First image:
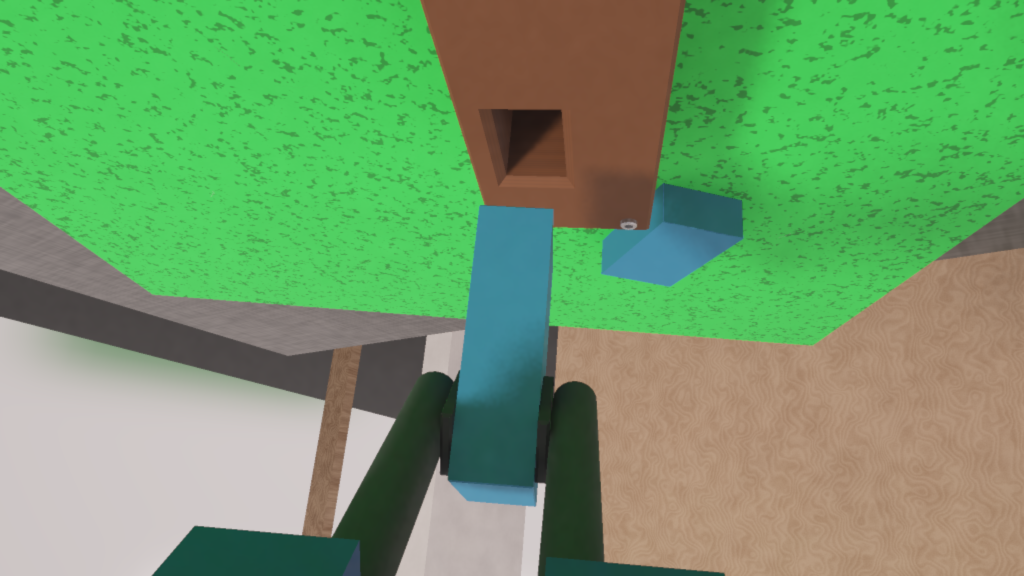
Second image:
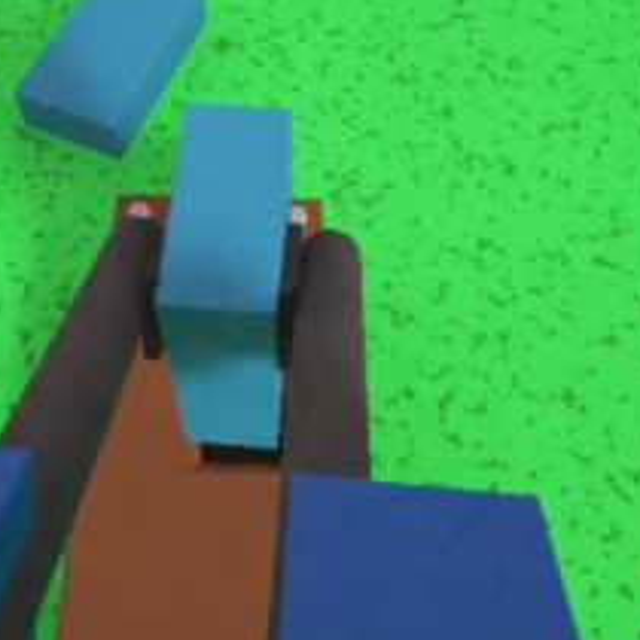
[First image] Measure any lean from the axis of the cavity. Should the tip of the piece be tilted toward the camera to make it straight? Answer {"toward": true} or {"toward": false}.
{"toward": true}
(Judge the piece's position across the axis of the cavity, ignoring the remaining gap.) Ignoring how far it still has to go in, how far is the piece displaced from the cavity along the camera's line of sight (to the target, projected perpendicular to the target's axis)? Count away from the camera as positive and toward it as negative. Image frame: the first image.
-5.5 mm
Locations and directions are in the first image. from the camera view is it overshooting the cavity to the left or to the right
to the left
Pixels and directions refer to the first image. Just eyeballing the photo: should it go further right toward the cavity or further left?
It should go further right.
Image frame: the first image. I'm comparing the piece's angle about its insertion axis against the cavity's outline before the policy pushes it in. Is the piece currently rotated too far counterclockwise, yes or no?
No.
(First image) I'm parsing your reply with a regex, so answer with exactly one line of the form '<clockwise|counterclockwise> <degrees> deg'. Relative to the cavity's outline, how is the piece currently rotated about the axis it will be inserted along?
clockwise 3.2 deg
